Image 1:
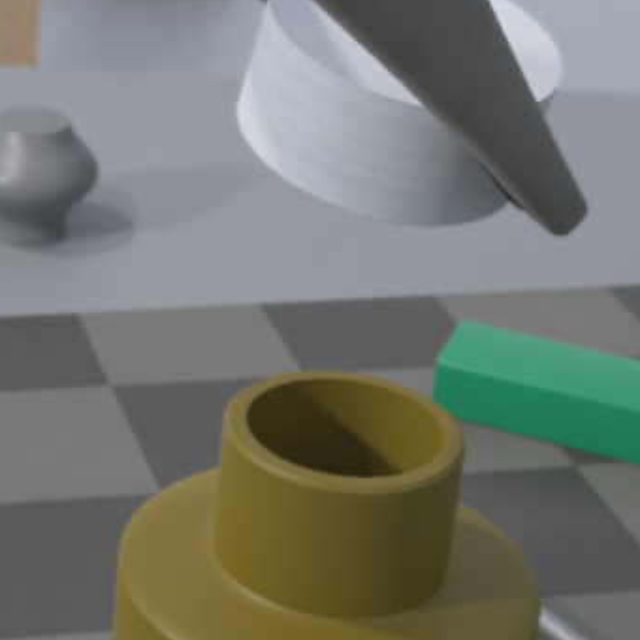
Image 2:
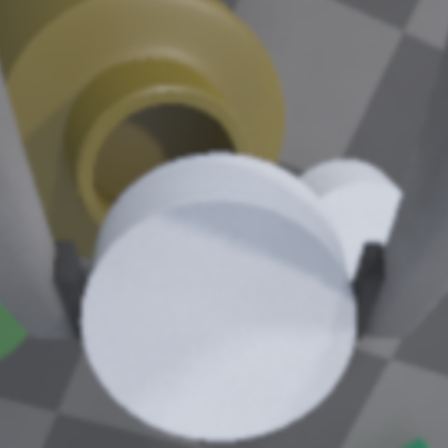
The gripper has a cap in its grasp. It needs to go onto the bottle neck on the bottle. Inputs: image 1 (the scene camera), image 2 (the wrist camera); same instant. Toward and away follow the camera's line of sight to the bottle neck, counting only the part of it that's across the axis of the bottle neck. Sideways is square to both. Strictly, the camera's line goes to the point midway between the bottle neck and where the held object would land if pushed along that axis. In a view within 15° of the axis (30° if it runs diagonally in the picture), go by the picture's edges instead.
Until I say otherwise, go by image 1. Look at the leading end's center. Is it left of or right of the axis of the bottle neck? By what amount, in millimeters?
left, 0.1 mm
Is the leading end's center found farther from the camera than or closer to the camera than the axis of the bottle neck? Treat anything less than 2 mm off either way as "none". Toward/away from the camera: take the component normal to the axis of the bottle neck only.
none
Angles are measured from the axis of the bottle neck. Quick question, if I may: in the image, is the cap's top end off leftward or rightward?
It is off 10° rightward.
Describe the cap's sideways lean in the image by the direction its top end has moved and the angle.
Right, 10°
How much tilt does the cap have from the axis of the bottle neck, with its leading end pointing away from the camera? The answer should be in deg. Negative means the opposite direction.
9
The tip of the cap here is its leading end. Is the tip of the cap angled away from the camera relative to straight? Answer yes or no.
yes
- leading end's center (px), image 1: (377, 141)
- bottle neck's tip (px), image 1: (344, 425)
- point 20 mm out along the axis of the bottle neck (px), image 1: (361, 285)
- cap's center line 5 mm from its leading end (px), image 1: (388, 106)
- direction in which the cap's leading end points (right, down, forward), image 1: [-0.17, 0.80, 0.57]
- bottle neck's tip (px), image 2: (166, 173)
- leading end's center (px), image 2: (219, 270)
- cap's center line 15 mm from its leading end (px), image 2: (219, 324)
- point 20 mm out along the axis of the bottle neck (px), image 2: (192, 219)
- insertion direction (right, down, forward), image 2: [-0.24, -0.49, 0.84]
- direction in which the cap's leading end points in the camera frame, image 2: [0.00, -0.51, 0.86]
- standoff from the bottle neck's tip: 39.8 mm
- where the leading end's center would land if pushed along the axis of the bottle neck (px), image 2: (162, 168)
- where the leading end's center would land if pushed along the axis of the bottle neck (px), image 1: (342, 430)
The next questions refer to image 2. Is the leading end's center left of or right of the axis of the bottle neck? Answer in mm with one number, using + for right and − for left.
-0.2
